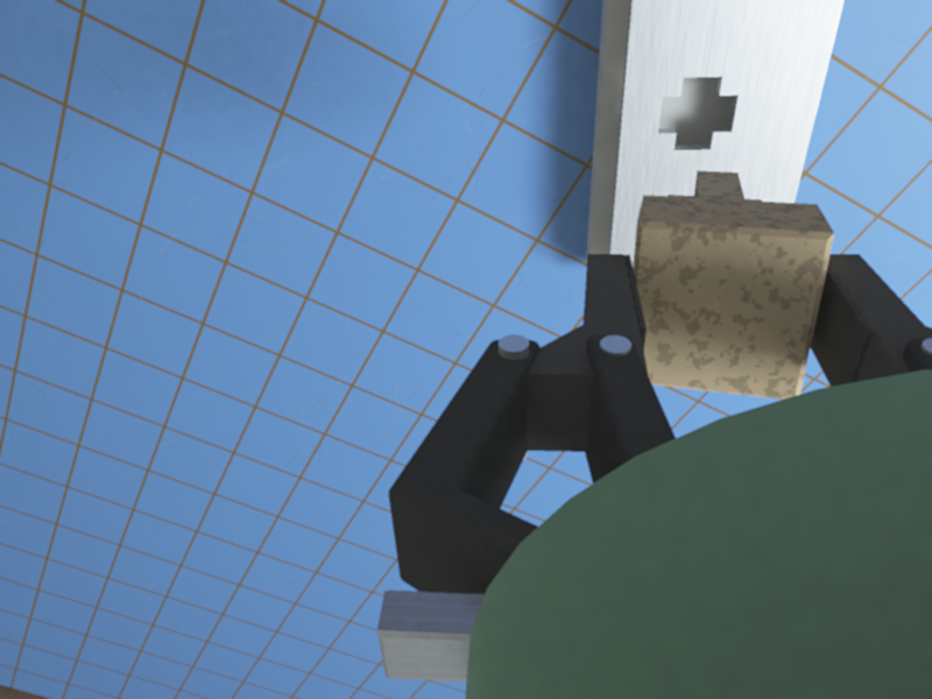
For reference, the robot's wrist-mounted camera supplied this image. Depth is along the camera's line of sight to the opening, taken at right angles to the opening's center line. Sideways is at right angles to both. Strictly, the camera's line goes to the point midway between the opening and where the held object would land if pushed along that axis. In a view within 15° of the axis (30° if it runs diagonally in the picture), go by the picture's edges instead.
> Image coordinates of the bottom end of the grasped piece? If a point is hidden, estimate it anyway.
x=711, y=215
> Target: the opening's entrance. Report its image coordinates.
x=697, y=114
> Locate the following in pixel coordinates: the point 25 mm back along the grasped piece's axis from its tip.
x=713, y=243
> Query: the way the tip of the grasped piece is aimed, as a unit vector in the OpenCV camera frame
[0.26, -0.42, 0.87]
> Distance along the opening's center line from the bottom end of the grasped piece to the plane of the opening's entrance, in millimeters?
85.3 mm
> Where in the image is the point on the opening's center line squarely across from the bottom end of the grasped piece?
x=762, y=229
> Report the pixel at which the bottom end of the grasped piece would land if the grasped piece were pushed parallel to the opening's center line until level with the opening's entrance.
x=659, y=103
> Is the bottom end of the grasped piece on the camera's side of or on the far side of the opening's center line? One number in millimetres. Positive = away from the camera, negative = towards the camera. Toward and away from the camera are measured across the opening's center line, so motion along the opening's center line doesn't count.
-10.9
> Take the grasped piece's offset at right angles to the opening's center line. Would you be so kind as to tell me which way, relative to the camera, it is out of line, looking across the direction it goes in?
Toward the camera
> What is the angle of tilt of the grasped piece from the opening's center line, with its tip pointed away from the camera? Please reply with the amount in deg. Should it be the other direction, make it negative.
+16
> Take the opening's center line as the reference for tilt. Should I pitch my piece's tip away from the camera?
No.
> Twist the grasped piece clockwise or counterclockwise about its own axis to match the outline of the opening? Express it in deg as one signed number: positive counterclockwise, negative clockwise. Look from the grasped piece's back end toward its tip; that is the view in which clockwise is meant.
0
